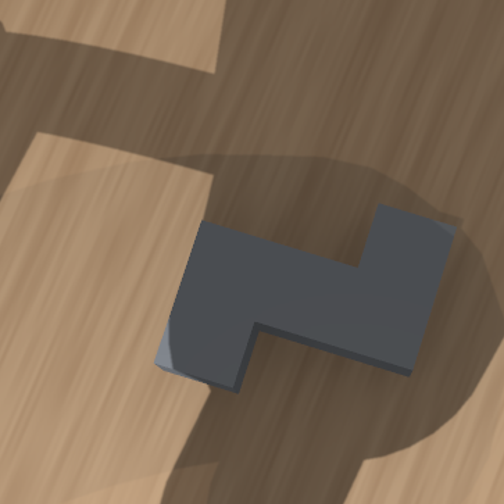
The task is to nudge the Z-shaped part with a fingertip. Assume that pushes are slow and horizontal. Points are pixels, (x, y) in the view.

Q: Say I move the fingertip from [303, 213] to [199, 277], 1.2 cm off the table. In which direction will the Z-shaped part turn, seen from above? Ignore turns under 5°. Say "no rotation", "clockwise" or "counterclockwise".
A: counterclockwise

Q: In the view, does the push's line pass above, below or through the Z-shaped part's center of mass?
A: Above it

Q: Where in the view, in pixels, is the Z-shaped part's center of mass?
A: [307, 300]

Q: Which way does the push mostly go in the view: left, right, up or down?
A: left
